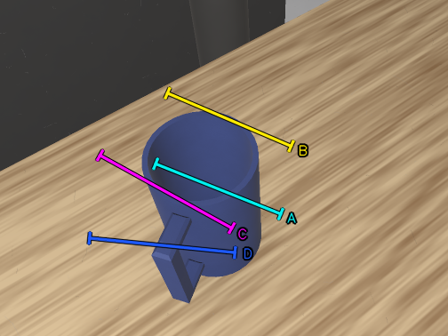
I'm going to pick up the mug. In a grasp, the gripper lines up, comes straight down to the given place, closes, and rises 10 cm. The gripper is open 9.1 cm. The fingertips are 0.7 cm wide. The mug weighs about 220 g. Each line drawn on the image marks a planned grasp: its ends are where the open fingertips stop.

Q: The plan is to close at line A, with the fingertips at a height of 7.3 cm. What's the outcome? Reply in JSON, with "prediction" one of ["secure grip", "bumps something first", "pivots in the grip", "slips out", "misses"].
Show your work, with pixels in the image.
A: Open fingertips: [155, 163] and [280, 213]
Way in: clear.
The fingers overlap it by 3.1 cm from their tips.
Width at the pads: 6.9 cm
Once gripped, the pads press on it head-on.
Weight: about 220 g
Center of mass: [207, 212], 0.6 cm horizontally from the middle of where it's gripped
The pads can hold that.
Answer: {"prediction": "secure grip"}
